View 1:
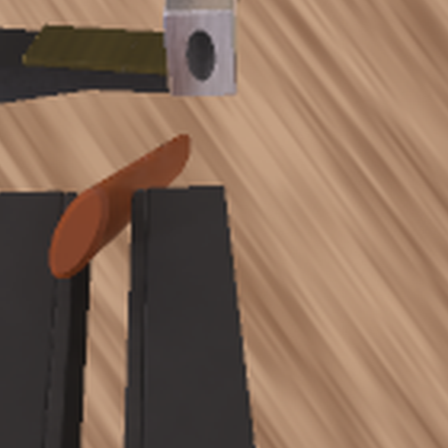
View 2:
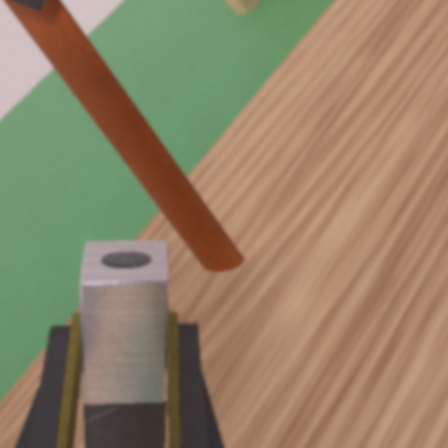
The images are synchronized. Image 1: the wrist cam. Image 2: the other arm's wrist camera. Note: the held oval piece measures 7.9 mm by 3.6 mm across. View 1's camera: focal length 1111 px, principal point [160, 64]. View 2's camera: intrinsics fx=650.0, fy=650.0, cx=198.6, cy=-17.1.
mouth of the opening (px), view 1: [200, 55]
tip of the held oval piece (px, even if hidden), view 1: [175, 158]
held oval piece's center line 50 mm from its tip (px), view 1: [122, 199]
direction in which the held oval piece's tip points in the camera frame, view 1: [0.12, 0.00, 0.99]
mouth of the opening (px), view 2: [126, 259]
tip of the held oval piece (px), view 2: [224, 264]
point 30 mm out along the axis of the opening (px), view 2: [126, 93]
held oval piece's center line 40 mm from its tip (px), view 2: [80, 67]
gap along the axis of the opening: 0.29 cm
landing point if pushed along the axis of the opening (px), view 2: [223, 279]
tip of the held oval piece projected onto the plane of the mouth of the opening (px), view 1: [175, 146]

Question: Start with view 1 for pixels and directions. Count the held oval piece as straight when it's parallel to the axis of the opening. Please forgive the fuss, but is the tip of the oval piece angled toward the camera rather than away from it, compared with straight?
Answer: No

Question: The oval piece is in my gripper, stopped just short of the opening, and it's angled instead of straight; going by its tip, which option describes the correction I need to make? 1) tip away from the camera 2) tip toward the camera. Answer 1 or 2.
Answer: 2

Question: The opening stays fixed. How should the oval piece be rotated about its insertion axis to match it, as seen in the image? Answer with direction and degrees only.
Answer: counterclockwise 27 degrees

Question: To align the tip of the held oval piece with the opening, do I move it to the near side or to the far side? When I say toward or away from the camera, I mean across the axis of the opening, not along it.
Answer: near side

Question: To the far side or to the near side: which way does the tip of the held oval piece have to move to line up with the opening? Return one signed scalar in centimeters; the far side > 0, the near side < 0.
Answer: -1.57

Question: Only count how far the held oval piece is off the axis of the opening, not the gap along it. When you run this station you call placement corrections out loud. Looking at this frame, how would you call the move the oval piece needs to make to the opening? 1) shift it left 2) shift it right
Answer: 2

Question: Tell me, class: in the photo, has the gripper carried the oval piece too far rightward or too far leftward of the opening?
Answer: It has carried it too far leftward.

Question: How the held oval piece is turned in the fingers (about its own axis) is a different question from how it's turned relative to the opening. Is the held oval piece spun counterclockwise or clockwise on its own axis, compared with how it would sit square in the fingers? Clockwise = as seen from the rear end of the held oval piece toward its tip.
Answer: clockwise

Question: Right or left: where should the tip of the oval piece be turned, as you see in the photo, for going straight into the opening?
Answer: left

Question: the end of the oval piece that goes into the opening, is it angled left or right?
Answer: right

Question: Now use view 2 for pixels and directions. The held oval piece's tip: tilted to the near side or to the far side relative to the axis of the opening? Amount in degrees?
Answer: far side, 3°

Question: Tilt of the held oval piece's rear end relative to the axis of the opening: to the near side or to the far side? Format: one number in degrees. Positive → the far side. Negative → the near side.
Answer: -3
